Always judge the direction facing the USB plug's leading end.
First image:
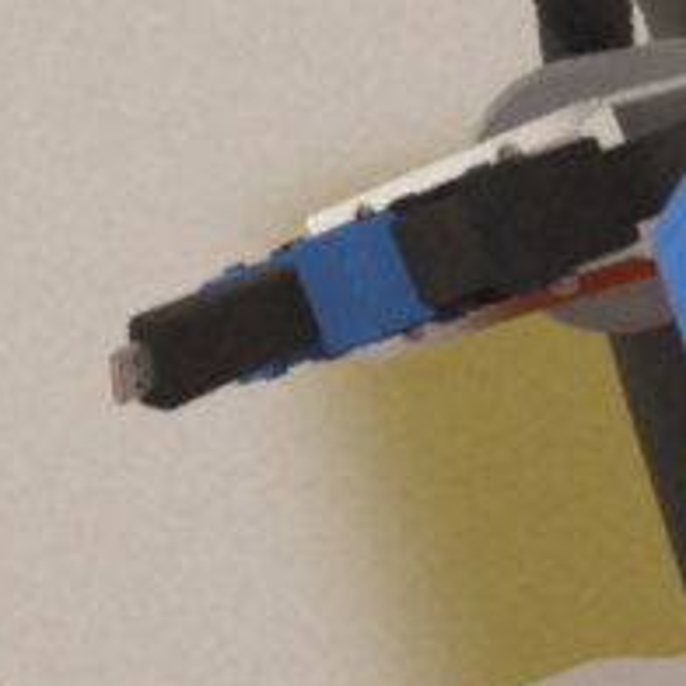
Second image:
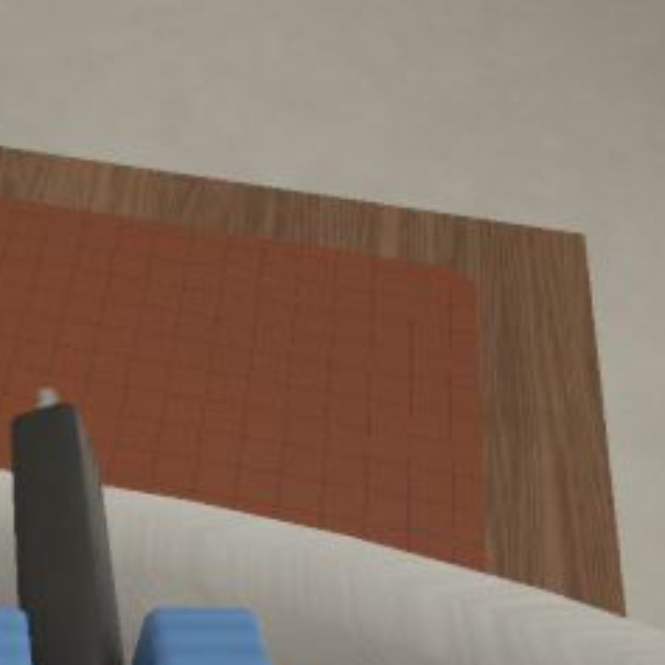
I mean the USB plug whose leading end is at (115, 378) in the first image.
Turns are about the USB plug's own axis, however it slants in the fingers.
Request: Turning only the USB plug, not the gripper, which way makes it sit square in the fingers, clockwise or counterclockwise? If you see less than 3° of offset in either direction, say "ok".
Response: Counterclockwise
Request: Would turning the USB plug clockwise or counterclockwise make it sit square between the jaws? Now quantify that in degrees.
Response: Counterclockwise, 23°
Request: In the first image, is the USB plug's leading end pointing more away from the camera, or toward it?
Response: Toward
